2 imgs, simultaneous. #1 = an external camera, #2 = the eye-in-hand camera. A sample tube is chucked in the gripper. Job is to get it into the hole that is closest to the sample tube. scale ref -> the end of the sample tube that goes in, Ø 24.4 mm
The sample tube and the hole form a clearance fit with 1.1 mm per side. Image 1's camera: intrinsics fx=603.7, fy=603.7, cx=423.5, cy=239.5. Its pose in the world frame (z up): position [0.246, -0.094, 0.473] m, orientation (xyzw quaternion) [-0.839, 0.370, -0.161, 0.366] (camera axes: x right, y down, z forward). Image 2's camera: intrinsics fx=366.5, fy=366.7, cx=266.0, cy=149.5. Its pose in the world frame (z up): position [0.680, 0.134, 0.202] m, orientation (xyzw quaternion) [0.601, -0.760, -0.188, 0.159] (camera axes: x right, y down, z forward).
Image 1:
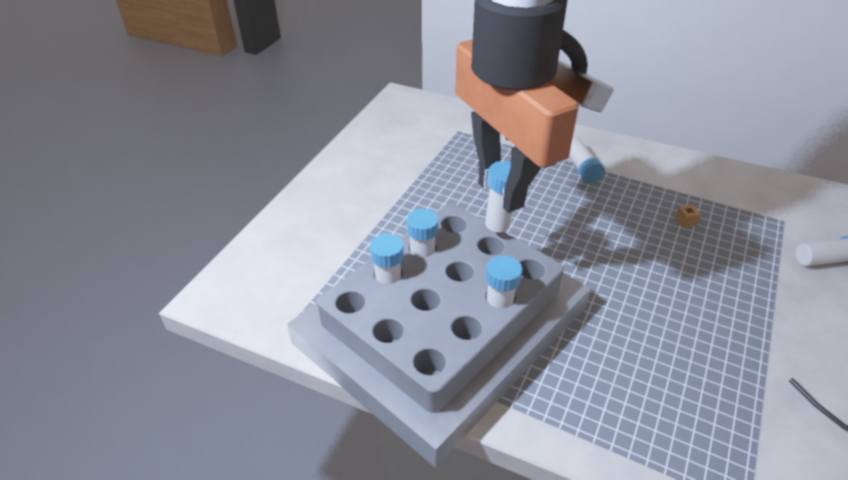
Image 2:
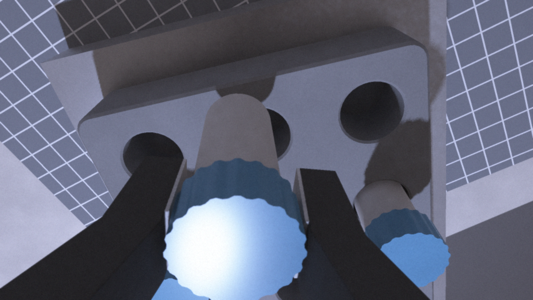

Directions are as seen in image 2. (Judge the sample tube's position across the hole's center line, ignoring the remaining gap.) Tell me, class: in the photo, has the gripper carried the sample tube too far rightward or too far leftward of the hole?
It has carried it too far leftward.
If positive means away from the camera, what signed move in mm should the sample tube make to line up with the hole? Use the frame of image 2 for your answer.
+12.7 mm
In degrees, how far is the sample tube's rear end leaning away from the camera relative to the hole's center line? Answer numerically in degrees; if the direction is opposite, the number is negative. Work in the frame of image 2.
0
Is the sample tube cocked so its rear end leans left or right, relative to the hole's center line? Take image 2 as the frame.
Right
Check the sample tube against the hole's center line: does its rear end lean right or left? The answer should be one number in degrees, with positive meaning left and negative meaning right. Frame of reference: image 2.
-3
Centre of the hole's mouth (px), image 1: x=491, y=245
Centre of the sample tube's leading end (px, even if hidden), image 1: x=497, y=224
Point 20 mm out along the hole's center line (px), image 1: x=492, y=230
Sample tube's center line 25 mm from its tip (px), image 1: x=500, y=205
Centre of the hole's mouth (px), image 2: x=259, y=137
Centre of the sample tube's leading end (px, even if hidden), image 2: x=238, y=123
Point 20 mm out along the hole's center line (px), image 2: x=259, y=161
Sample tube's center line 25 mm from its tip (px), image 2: x=237, y=156
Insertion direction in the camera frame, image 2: [-0.02, -0.48, 0.88]
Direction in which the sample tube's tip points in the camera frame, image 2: [-0.06, -0.48, 0.88]
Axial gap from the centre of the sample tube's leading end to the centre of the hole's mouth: 15.0 mm
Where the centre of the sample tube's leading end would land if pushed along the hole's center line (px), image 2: x=240, y=108
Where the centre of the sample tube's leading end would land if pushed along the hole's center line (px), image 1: x=496, y=235
